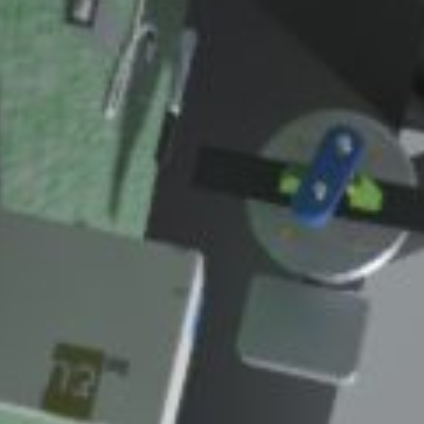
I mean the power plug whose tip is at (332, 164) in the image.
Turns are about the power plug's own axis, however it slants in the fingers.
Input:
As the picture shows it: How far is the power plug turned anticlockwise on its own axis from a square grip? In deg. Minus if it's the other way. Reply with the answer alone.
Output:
-15
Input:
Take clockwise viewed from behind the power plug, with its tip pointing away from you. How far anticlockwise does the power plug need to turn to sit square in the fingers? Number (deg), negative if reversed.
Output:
-15
